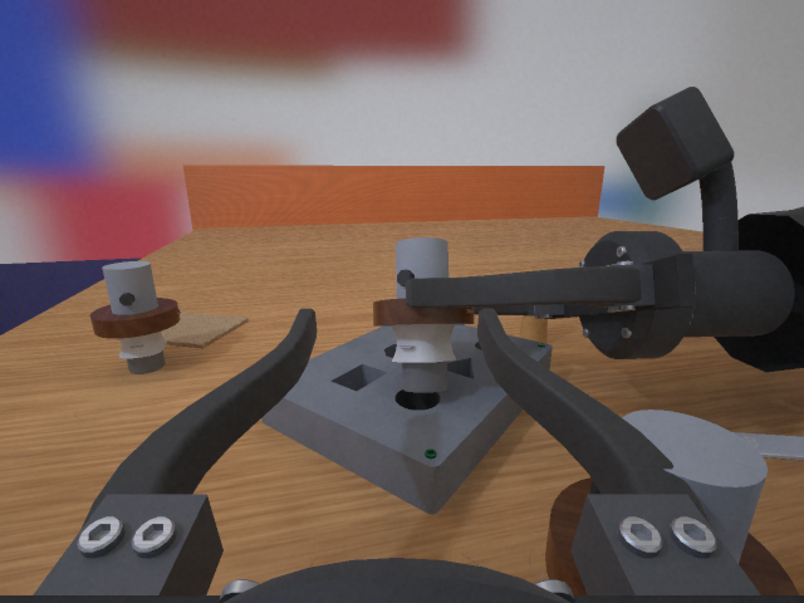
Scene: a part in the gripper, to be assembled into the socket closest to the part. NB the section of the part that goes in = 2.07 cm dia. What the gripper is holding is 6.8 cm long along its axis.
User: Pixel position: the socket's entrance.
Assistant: (417, 398)
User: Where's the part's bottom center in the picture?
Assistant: (425, 389)
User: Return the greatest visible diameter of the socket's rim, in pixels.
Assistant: 45 px
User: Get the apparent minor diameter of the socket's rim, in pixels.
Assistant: 23 px
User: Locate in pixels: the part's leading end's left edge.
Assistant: (403, 389)
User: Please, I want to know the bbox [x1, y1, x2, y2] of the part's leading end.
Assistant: [403, 386, 446, 392]
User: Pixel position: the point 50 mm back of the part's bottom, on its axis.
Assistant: (422, 281)
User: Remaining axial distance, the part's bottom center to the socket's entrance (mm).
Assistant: 4 mm
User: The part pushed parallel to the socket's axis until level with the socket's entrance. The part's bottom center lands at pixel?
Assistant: (425, 397)
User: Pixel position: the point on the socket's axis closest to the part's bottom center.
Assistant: (417, 389)
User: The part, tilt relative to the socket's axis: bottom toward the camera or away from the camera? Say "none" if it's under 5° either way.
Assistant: Toward
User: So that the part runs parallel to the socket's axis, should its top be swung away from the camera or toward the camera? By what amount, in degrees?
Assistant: Toward, 22°
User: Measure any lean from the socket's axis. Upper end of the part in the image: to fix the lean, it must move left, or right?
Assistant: right
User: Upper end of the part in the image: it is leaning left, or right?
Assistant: left
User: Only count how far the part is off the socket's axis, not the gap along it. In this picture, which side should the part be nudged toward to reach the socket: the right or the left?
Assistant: It should be nudged toward the left.
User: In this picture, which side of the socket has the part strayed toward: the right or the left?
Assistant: It has strayed toward the right.
